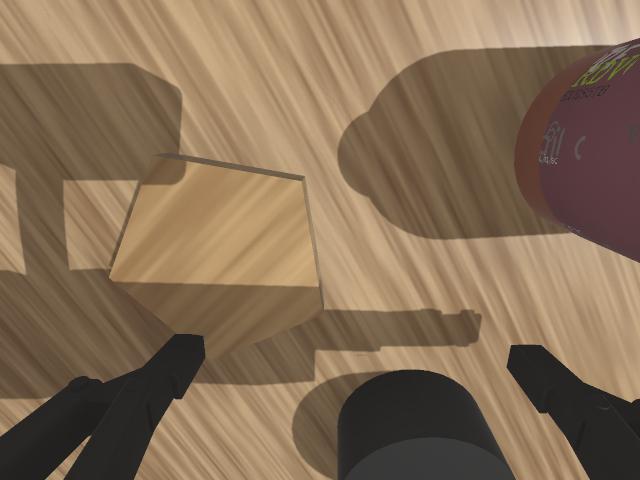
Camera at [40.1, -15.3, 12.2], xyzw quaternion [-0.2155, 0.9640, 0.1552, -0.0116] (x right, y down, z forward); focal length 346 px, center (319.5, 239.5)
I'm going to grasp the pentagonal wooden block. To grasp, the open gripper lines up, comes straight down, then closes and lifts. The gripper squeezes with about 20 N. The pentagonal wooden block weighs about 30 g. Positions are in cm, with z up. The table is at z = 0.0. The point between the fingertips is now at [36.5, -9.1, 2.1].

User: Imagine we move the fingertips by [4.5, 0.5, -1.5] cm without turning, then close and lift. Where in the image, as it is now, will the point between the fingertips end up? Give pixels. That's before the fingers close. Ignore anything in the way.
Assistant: [236, 290]

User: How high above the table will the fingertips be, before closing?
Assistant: 0.6 cm

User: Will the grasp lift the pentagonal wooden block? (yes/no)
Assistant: yes

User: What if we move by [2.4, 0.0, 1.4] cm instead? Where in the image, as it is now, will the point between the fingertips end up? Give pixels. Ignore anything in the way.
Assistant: [282, 348]

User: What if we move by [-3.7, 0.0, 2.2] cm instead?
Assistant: [472, 446]

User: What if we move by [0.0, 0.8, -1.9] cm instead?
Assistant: [342, 337]
